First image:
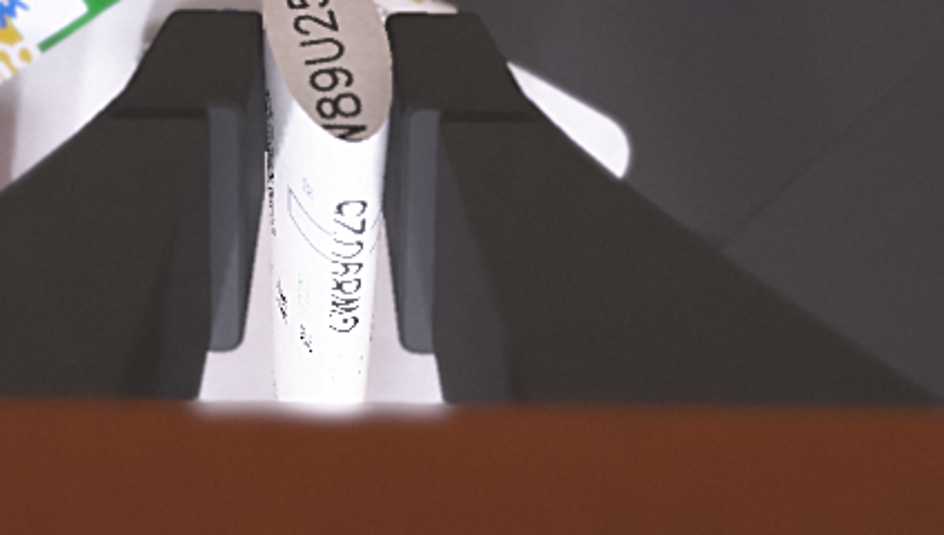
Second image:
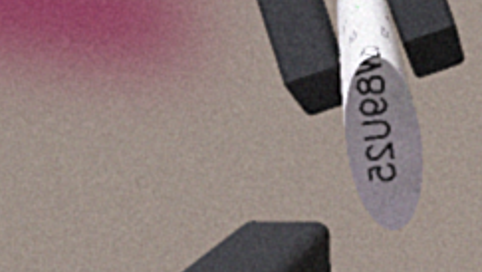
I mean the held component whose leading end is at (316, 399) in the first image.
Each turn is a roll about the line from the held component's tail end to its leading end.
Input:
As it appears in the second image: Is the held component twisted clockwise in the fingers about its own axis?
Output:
Yes
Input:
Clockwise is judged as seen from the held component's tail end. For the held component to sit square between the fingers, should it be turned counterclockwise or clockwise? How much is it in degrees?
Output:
13 deg clockwise
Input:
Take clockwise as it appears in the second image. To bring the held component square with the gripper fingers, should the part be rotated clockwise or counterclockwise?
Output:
Counterclockwise
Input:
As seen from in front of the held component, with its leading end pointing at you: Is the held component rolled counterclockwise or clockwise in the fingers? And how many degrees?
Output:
13 deg clockwise
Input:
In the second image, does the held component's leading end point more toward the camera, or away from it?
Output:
Toward
